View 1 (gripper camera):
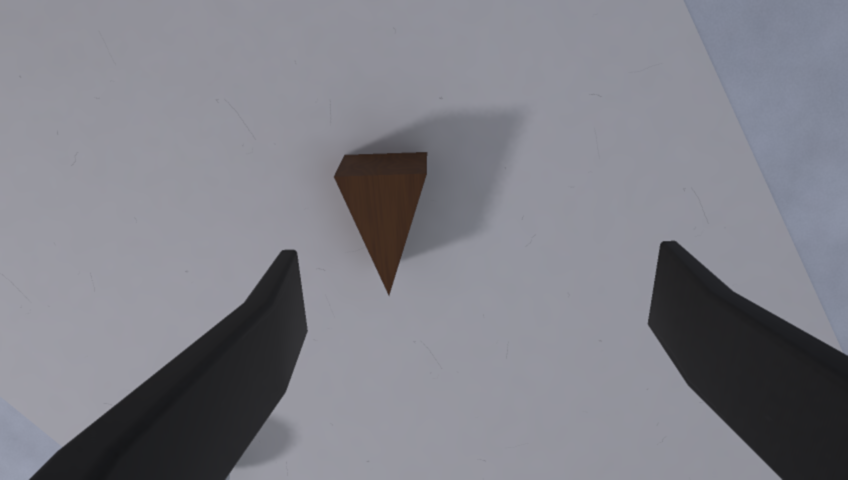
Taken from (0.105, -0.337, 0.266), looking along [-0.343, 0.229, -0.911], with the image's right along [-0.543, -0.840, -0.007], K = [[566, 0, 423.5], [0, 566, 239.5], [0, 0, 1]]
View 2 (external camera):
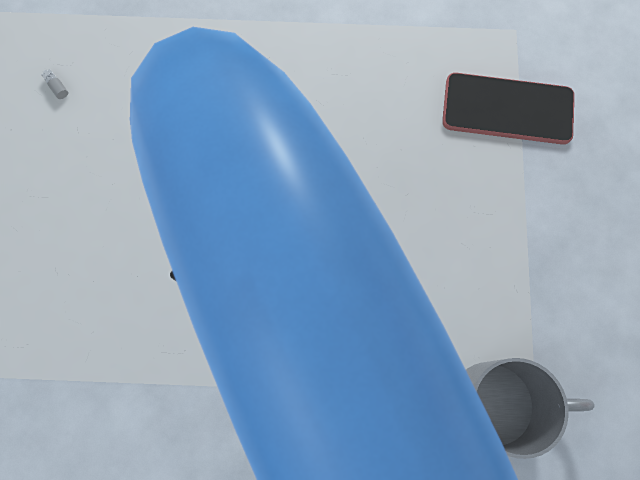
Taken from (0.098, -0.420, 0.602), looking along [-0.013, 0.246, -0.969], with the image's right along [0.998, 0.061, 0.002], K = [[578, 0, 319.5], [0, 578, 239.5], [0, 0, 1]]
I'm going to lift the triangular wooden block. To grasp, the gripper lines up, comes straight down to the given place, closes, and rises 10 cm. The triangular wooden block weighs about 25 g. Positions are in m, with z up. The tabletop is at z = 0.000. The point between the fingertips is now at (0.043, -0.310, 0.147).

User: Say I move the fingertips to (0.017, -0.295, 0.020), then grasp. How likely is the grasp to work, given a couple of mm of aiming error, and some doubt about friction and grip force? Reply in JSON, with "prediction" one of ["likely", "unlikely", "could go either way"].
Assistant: {"prediction": "unlikely"}

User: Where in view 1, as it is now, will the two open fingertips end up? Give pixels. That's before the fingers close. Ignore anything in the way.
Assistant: (365, 213) and (545, 209)

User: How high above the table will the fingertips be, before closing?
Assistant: 0.020 m
